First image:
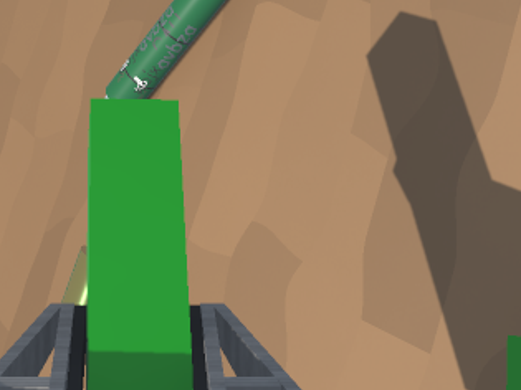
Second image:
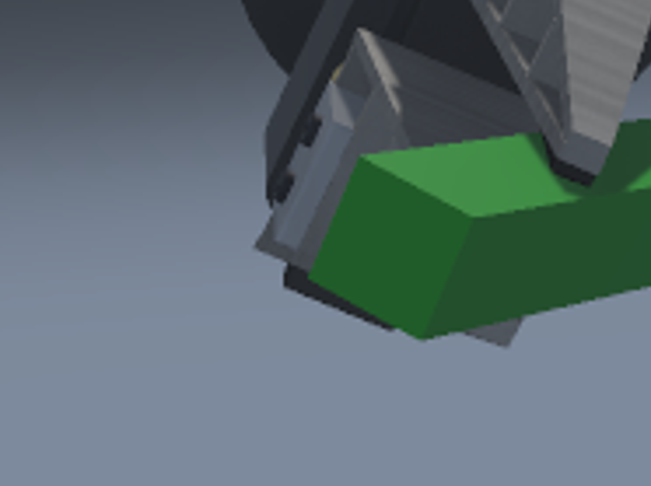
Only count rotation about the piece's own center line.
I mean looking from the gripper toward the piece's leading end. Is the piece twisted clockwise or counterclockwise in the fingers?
clockwise
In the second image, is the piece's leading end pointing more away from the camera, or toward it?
toward
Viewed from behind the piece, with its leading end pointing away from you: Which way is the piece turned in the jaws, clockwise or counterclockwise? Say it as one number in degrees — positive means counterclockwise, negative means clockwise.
-4
